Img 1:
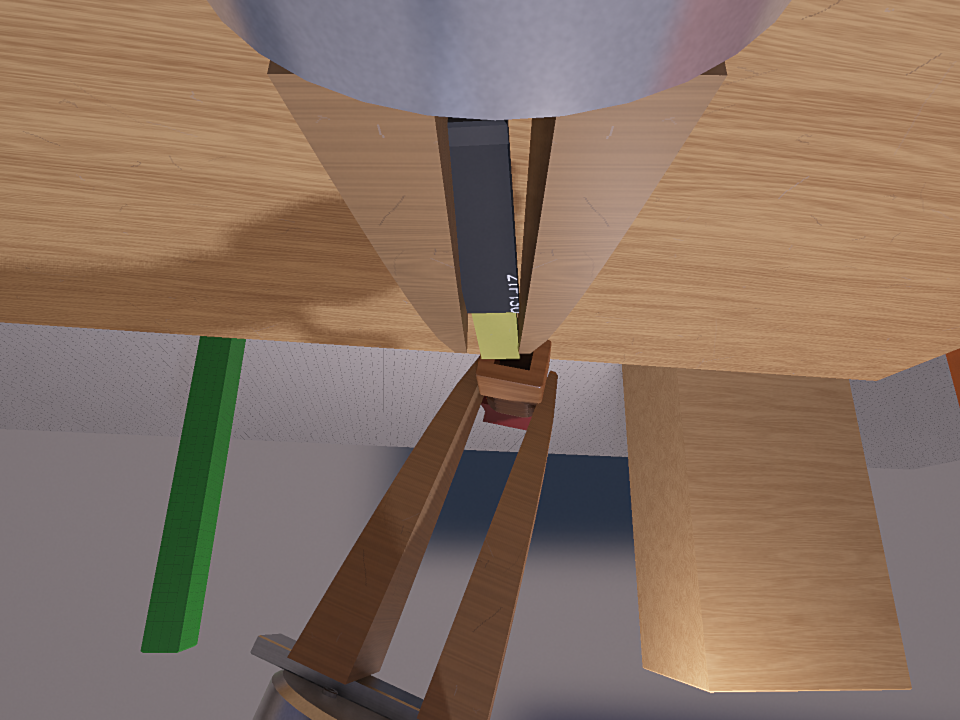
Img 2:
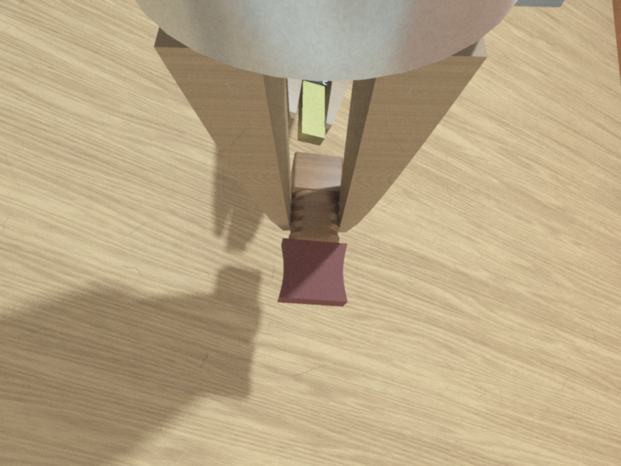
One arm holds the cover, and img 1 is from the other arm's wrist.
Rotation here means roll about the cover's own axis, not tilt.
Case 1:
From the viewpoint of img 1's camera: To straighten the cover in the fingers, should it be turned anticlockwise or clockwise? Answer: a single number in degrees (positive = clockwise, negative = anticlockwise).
8
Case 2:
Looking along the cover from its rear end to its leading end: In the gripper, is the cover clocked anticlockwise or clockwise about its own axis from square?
Clockwise
